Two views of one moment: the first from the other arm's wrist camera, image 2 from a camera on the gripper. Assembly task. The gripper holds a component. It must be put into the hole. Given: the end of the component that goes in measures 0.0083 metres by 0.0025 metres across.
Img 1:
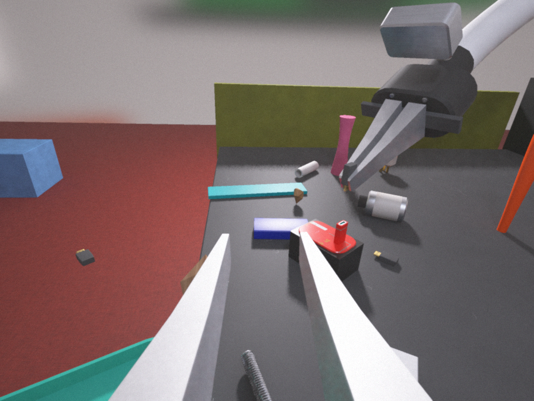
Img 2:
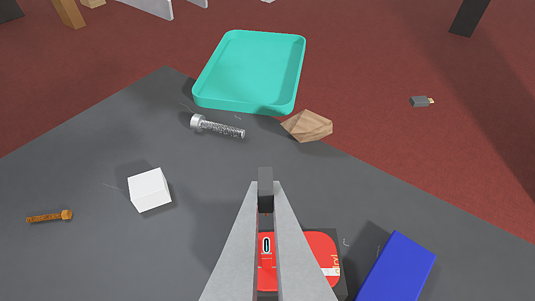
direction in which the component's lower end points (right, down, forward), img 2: [0.01, 0.66, 0.75]
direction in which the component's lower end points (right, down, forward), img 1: [-0.04, 0.89, 0.45]
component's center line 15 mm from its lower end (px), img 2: (265, 192)
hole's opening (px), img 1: (342, 223)
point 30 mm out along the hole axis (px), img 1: (346, 196)
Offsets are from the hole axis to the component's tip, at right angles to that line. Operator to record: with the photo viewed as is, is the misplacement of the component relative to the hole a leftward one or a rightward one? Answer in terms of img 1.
Leftward
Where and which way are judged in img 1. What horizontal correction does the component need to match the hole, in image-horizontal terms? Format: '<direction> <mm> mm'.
right 1.4 mm
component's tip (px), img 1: (346, 190)
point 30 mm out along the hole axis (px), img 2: (265, 221)
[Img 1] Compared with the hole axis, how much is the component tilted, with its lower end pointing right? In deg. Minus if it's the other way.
0
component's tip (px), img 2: (265, 208)
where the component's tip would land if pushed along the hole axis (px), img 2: (266, 240)
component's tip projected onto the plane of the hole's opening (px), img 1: (340, 223)
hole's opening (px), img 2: (266, 245)
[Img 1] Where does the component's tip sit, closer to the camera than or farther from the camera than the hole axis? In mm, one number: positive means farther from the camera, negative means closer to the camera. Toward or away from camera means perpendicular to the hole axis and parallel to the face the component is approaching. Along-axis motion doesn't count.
-2.3
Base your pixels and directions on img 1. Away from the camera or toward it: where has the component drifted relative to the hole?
Toward it
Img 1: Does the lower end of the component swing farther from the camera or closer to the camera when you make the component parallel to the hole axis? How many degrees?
0 degrees
